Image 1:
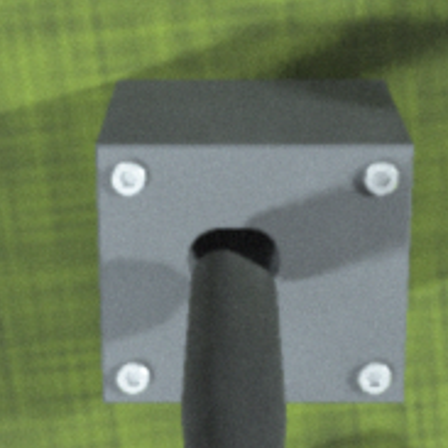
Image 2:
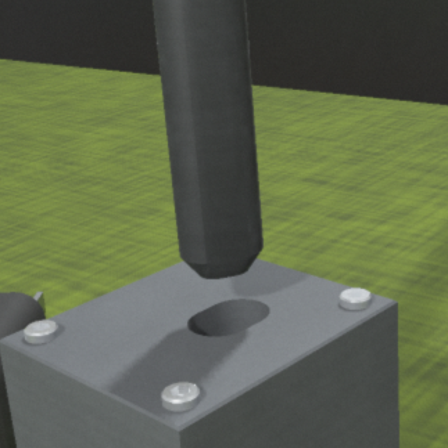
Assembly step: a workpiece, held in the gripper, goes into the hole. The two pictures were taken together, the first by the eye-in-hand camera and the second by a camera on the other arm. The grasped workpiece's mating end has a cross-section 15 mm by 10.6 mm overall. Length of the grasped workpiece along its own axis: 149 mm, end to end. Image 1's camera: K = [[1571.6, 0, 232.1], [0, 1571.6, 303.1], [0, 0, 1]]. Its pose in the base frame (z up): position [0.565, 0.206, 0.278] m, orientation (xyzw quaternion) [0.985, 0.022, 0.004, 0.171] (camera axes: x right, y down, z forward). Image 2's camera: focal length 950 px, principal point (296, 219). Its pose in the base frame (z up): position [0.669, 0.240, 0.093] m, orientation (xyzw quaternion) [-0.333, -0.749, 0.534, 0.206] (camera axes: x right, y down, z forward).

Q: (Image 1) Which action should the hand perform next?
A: Turn the workpiece 30 degrees counterclockwise, as seen from its back end. Then slide it straight in.
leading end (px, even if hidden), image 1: (233, 279)
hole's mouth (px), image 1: (234, 260)
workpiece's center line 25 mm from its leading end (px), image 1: (233, 333)
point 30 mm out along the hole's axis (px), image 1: (234, 320)
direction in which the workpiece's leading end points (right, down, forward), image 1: [0.00, -0.35, 0.94]
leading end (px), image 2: (223, 271)
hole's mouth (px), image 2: (228, 317)
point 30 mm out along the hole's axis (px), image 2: (216, 158)
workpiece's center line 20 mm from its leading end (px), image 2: (213, 163)
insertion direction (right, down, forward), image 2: [0.05, 0.94, 0.34]
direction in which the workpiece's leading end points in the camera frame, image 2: [0.06, 0.94, 0.34]
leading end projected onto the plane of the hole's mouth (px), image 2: (227, 316)
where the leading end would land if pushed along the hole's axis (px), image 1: (233, 262)
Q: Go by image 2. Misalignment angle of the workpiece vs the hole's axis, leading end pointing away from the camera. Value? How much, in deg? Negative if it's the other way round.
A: -1
